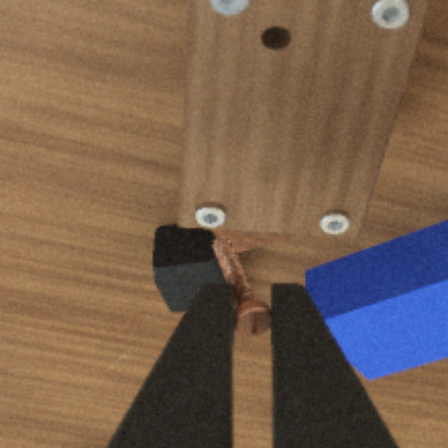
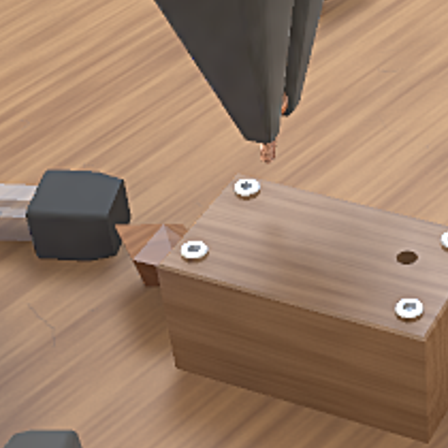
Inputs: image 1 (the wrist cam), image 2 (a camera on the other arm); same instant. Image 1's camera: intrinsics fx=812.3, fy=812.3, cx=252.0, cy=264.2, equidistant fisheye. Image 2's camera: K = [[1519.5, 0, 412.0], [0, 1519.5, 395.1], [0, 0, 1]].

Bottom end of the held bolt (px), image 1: [221, 242]
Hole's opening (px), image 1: [275, 38]
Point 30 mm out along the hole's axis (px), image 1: [281, 206]
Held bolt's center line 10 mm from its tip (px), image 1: [237, 282]
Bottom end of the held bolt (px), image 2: [267, 156]
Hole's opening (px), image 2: [407, 257]
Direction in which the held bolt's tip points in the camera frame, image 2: [-0.13, 0.43, 0.90]
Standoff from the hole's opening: 11.7 mm
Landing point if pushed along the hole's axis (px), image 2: [272, 204]
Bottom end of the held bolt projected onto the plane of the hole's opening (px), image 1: [222, 186]
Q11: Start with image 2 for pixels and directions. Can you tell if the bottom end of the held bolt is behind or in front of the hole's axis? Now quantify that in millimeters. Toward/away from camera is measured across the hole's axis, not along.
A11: 19.9 mm behind
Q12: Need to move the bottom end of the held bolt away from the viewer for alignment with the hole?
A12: No
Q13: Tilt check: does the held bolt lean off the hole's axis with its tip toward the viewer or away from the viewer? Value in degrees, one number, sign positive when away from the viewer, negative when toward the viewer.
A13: 21
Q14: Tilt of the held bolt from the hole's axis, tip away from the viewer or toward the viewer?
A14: Away
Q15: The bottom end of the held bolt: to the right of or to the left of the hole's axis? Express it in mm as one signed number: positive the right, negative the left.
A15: -25.5
